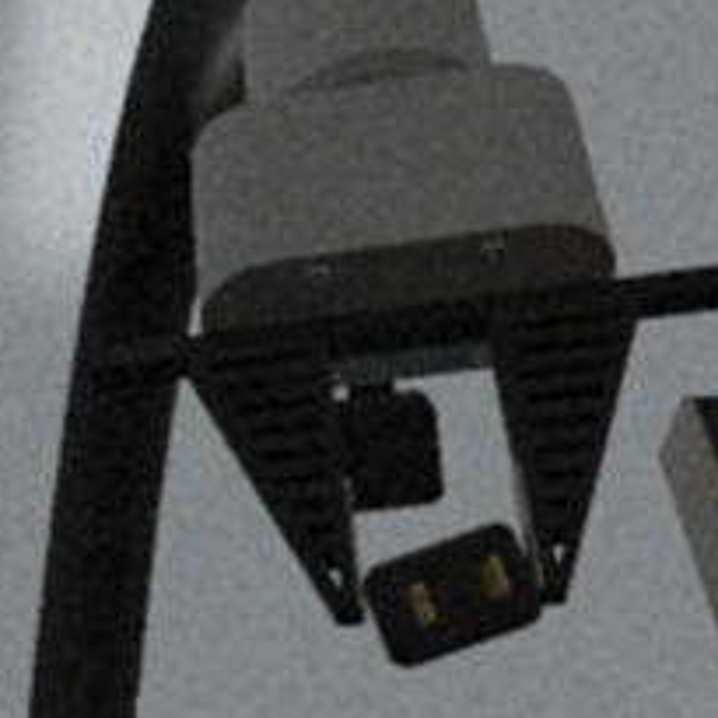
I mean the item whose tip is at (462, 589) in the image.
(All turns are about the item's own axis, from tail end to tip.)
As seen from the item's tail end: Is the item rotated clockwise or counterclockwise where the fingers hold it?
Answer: clockwise
